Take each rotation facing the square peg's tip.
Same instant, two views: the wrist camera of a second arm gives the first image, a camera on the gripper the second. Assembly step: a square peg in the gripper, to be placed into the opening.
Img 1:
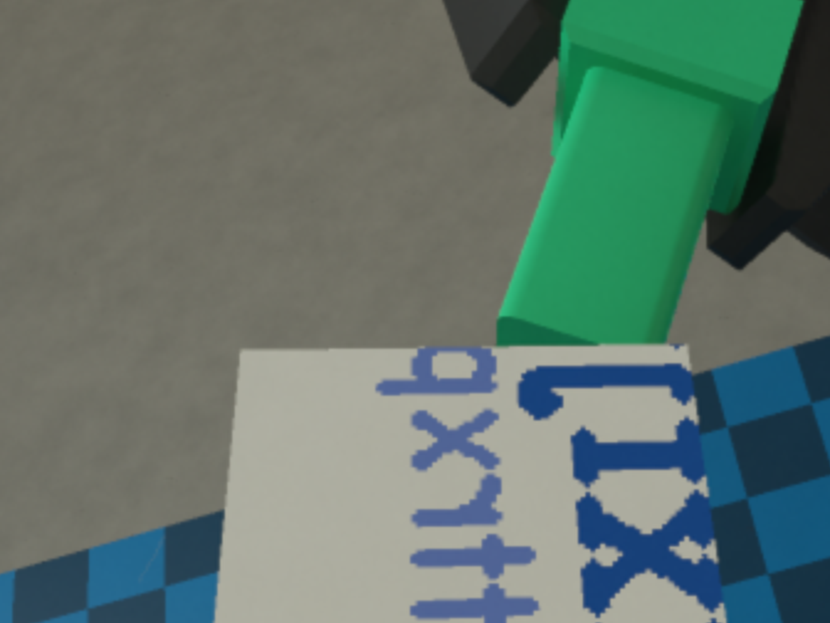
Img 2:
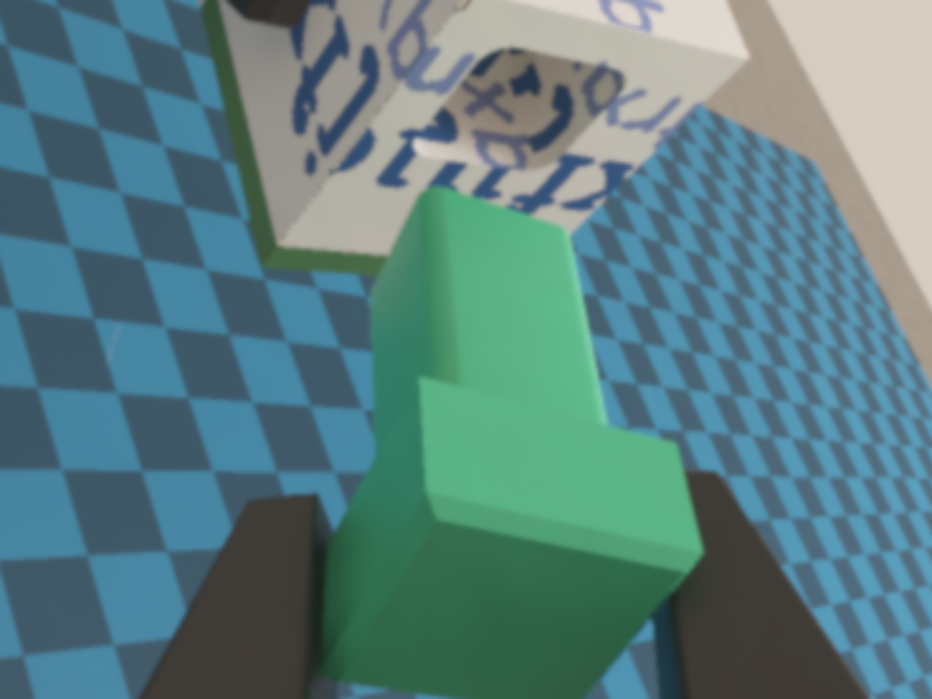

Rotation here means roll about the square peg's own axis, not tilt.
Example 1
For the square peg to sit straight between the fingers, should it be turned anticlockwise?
No
